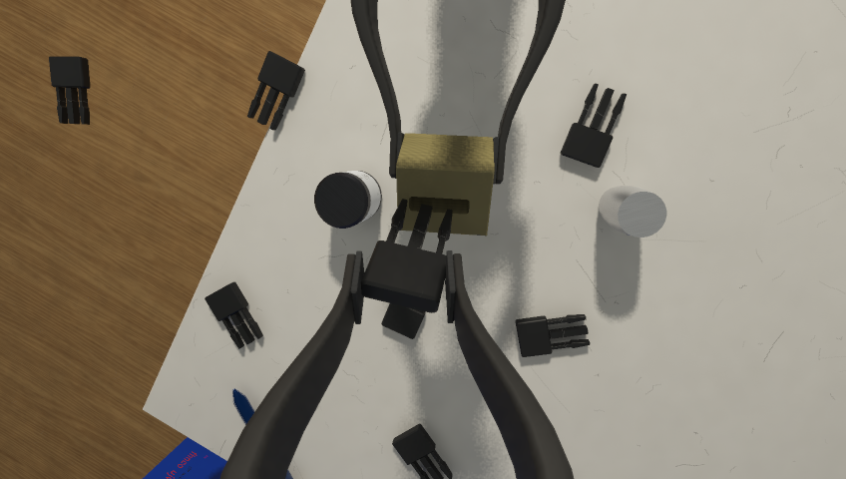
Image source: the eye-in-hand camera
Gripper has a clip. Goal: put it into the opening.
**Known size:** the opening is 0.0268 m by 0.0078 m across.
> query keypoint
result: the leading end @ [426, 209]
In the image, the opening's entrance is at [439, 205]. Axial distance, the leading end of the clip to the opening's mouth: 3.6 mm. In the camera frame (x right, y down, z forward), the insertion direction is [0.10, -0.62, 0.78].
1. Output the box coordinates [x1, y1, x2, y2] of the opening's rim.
[409, 196, 469, 214]
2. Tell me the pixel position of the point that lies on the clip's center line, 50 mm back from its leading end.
[400, 294]
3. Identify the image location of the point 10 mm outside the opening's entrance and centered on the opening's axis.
[437, 218]
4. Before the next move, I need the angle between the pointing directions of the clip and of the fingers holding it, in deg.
12.1°
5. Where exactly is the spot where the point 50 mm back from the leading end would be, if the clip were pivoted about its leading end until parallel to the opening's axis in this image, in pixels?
[413, 289]
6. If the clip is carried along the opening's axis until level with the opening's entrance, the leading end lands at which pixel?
[427, 205]
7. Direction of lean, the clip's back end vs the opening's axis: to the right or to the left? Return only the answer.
left
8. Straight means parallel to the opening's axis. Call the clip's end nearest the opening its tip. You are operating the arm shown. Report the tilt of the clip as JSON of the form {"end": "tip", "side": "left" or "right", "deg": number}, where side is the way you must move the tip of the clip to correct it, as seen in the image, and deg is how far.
{"end": "tip", "side": "left", "deg": 5.5}
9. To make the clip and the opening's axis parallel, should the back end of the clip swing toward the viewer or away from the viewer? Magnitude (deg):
toward, 4.5°
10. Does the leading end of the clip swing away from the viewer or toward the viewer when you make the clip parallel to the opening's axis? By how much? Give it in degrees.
away, 4.5°
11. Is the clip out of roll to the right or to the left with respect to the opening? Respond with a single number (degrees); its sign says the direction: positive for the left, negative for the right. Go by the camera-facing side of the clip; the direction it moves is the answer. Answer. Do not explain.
-7.4
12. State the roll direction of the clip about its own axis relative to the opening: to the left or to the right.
right
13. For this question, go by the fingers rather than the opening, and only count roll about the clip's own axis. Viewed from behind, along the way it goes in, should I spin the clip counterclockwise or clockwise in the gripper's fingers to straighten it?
counterclockwise
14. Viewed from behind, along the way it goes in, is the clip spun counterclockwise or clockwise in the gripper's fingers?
clockwise
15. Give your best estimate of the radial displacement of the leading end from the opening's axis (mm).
5.3 mm
